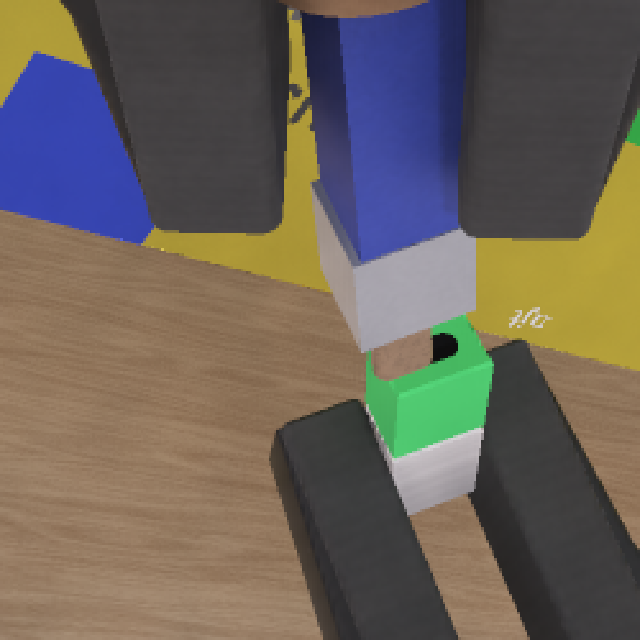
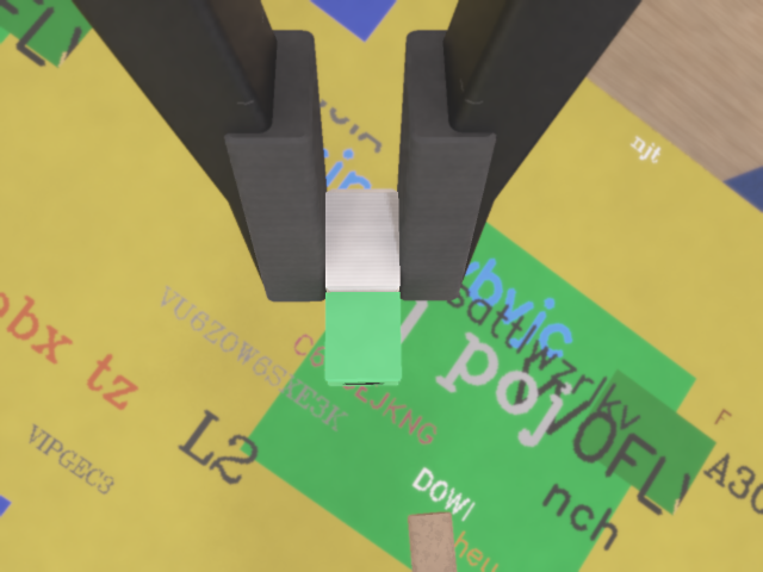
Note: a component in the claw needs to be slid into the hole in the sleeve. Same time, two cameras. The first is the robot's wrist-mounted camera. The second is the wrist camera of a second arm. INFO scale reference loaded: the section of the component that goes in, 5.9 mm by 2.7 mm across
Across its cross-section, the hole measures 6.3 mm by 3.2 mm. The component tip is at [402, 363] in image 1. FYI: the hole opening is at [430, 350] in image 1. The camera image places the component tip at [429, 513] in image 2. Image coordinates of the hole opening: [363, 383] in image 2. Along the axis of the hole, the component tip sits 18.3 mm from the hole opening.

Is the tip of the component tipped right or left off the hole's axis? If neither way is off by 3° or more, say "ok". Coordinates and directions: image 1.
right
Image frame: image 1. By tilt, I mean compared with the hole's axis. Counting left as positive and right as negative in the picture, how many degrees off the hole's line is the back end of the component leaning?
4.0°
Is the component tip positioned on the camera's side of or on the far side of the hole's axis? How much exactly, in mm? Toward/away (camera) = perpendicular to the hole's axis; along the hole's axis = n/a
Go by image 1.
camera's side, 13 mm
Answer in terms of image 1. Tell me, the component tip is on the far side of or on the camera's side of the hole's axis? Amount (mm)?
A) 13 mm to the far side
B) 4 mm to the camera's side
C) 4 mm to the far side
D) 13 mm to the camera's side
D
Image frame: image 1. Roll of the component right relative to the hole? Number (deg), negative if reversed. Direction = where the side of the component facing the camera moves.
-0.7
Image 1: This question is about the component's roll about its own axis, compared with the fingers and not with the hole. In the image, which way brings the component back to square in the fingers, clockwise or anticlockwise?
clockwise
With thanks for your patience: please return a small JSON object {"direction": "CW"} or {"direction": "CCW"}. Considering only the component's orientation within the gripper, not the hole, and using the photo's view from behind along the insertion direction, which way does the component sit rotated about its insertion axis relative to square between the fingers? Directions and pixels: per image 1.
{"direction": "CCW"}
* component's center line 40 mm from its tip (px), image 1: [384, 83]
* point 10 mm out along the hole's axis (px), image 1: [435, 298]
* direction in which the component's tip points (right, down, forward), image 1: [0.04, 0.61, 0.79]
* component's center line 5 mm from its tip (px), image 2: [432, 552]
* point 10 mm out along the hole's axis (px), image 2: [363, 451]
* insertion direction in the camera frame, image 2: [-0.01, -0.98, 0.21]
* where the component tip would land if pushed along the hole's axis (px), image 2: [426, 376]
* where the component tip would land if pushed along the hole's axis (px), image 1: [395, 458]
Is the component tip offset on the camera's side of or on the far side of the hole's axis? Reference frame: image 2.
camera's side
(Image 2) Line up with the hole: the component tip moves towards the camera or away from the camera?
away
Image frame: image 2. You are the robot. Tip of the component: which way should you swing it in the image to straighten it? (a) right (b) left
a
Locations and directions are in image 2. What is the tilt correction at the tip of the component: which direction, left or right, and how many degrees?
Right, 3.9°
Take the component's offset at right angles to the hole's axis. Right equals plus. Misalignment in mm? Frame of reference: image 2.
9 mm
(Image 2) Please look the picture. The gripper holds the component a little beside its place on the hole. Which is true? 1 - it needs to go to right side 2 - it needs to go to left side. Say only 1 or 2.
2
